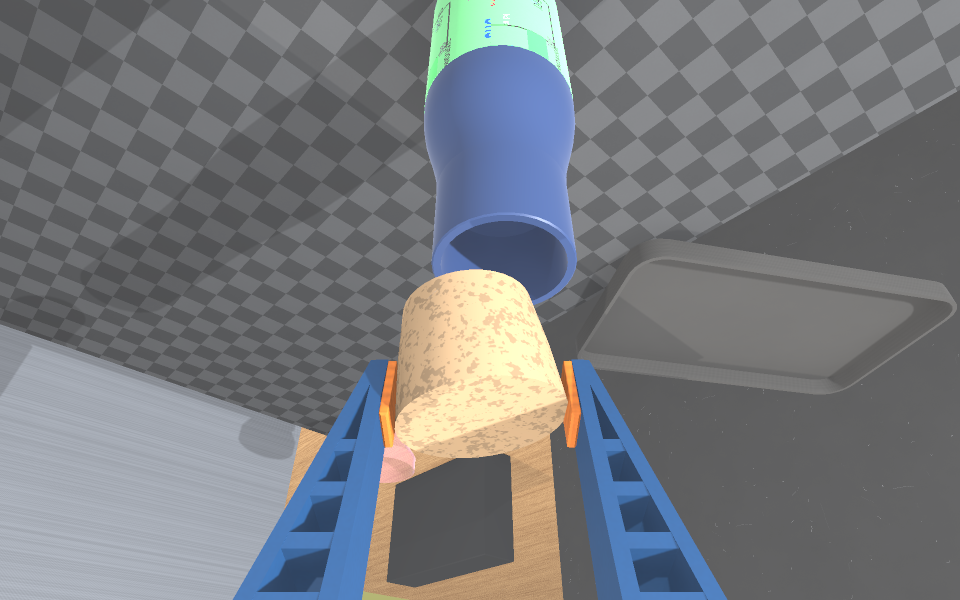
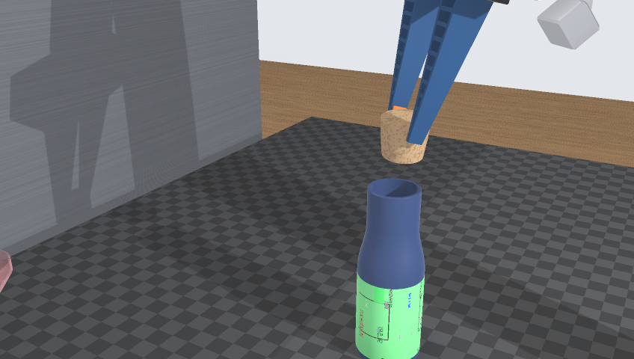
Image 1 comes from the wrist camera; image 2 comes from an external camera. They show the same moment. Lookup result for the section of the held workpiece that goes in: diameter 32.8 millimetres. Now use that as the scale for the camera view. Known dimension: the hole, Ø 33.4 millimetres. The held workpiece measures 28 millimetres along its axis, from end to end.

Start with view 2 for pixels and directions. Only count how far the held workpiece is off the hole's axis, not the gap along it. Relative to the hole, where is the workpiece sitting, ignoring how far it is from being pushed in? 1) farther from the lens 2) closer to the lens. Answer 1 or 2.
1
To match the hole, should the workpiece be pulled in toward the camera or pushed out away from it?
Pulled in
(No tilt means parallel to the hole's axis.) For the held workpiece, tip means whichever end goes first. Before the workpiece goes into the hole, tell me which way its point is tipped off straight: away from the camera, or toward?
Away
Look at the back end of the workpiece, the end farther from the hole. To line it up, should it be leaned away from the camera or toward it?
Away
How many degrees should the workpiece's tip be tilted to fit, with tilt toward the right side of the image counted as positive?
3°
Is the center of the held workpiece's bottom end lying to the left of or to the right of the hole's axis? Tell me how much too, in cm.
right, 0.44 cm
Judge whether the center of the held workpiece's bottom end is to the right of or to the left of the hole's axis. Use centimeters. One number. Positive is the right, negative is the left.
0.44
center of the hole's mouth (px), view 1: (504, 267)
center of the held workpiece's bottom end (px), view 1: (467, 312)
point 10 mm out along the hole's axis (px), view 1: (505, 296)
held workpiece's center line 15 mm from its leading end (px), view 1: (475, 367)
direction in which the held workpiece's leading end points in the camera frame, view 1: [-0.13, -0.78, 0.62]
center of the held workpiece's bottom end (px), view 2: (402, 154)
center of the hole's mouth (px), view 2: (394, 187)
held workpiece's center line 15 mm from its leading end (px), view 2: (404, 135)
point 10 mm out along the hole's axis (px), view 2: (395, 174)
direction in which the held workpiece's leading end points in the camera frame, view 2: [-0.02, 0.88, 0.48]
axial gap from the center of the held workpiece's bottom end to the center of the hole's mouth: 2.12 cm
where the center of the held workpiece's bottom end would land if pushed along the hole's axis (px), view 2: (400, 182)
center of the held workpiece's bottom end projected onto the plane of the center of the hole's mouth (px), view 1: (468, 245)
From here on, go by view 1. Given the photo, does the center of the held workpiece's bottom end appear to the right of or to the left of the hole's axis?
left
